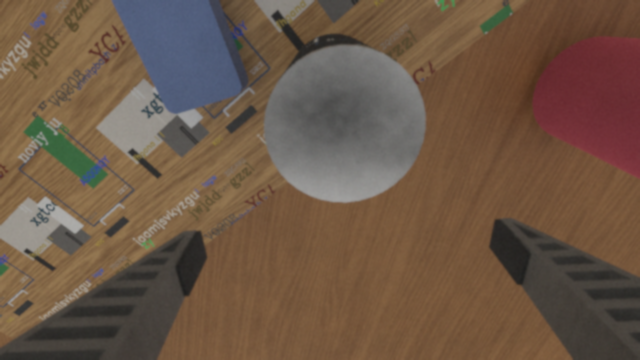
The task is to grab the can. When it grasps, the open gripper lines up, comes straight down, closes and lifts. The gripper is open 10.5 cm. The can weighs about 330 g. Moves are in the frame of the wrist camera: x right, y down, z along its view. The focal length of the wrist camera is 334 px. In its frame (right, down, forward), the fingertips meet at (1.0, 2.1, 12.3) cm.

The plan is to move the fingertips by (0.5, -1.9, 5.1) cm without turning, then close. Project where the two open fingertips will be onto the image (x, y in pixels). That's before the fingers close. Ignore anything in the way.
(248, 188) and (450, 180)

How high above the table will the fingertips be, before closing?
9.8 cm

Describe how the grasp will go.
A finger catches its edge, and pushes it aside.

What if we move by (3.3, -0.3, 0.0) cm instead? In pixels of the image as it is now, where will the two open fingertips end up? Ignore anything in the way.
(293, 235) and (581, 224)

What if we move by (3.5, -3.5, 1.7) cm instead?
(301, 152) and (555, 141)
